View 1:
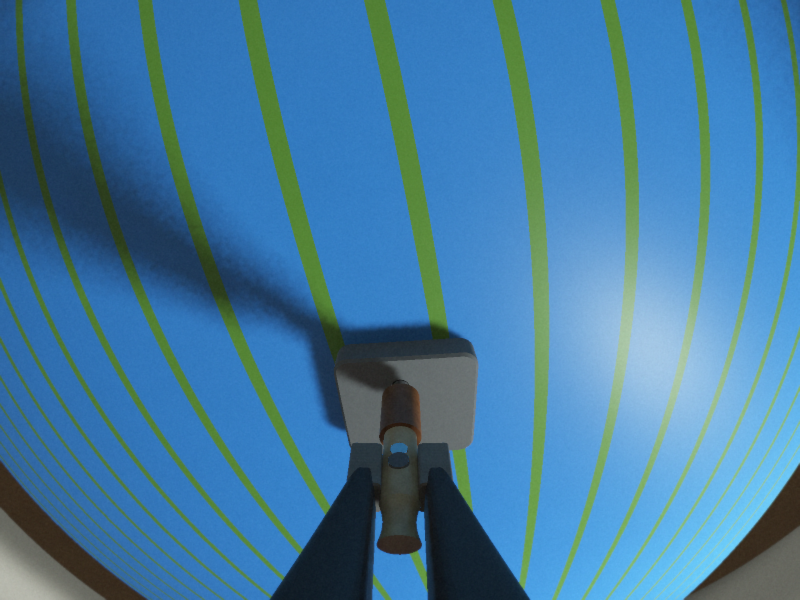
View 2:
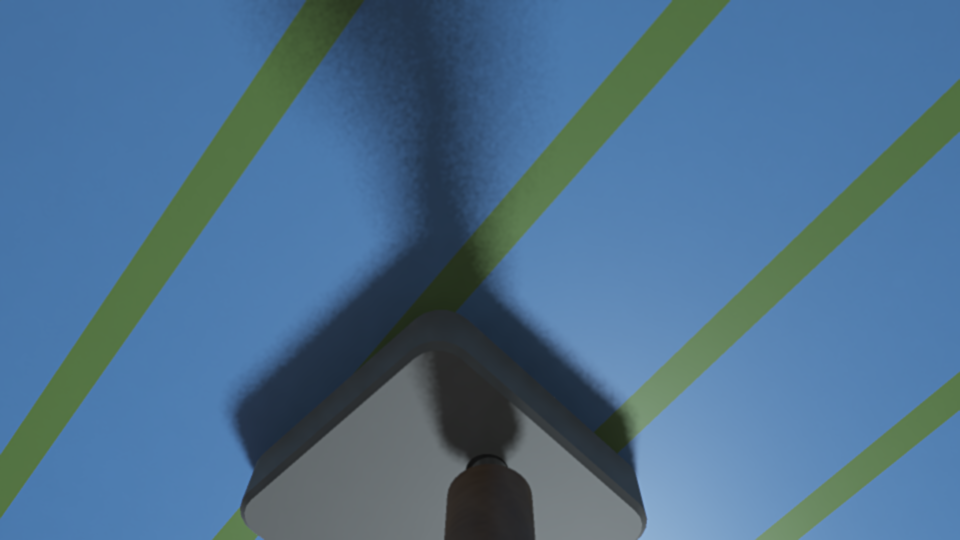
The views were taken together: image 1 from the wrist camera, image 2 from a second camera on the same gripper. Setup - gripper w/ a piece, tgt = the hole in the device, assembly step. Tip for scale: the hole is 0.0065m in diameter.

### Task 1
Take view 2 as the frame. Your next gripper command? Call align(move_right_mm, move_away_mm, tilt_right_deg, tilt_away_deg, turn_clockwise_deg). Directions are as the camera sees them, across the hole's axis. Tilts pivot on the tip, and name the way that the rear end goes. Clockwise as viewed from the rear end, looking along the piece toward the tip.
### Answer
align(-0.4, 0.0, 0, 1, 0)
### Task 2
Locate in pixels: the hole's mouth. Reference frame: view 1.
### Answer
(400, 387)
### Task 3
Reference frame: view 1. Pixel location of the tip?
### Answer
(400, 386)
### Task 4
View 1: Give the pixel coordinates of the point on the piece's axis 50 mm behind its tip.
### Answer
(399, 512)
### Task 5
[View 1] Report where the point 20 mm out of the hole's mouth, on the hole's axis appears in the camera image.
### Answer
(400, 428)
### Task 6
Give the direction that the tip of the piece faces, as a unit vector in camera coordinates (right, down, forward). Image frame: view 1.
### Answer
[0.01, -0.42, 0.91]
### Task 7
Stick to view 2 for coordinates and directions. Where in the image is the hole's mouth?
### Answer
(487, 471)
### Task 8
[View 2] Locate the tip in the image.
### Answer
(489, 472)
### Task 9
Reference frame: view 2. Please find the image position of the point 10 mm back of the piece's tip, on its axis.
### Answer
(489, 518)
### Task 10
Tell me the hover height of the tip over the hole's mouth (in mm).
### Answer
0.2 mm
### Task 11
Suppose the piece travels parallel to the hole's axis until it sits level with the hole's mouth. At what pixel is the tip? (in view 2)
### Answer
(489, 471)
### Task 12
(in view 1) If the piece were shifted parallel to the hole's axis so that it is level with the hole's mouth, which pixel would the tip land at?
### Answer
(400, 386)
